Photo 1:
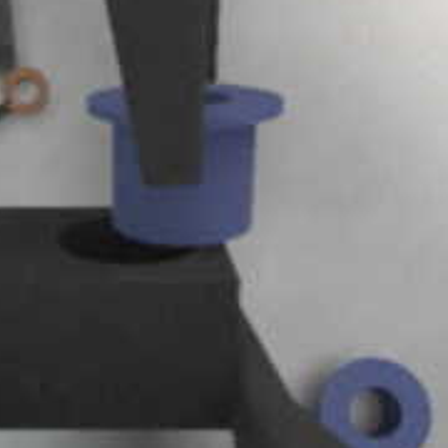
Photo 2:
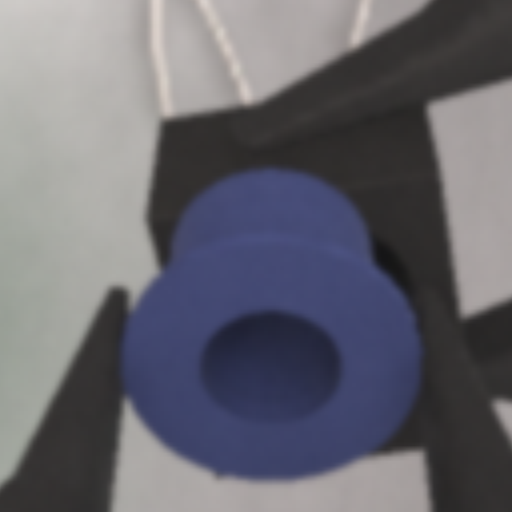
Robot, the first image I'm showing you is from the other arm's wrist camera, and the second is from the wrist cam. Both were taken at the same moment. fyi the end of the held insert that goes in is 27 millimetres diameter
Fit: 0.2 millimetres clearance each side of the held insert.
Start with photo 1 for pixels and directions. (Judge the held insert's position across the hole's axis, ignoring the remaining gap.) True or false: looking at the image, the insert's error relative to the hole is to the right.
True
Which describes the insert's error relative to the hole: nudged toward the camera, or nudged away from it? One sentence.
It's nudged away from the camera.
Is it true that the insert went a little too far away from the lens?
Yes
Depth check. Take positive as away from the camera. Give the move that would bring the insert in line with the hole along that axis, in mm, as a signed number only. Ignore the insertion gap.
-6
